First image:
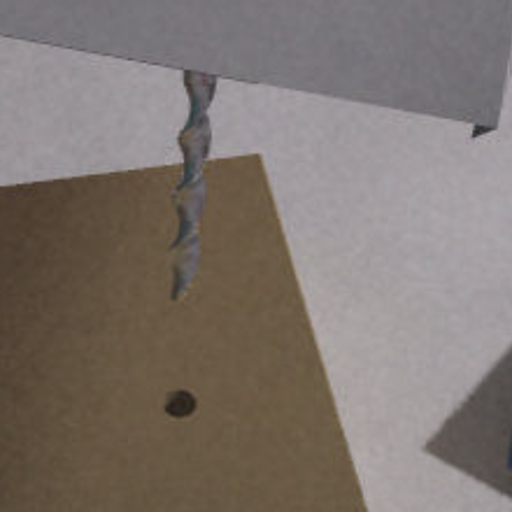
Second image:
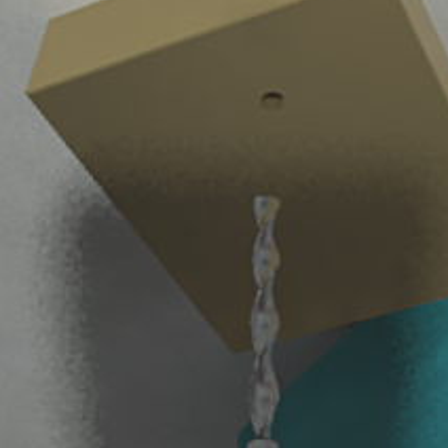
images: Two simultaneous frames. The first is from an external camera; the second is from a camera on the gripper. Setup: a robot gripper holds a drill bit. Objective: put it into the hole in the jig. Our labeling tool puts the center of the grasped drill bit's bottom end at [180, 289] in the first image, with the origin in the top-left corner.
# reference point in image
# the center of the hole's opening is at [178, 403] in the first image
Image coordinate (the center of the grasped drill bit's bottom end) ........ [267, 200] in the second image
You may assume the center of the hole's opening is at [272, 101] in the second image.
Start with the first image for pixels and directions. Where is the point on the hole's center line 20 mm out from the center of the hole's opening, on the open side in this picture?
[192, 260]
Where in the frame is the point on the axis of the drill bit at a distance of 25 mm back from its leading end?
[197, 99]
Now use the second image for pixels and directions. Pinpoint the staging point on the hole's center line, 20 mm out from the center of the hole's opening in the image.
[270, 228]
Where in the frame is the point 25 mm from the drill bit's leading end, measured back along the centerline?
[263, 412]
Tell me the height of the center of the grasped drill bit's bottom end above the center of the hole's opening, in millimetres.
15.3 mm
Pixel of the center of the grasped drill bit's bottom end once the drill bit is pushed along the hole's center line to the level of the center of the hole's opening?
[269, 106]
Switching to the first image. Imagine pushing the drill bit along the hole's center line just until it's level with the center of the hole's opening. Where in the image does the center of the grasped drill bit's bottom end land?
[169, 398]
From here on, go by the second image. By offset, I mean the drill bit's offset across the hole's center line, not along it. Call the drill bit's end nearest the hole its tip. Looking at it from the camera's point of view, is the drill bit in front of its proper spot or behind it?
behind
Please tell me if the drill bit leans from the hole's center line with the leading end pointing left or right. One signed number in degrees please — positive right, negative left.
0
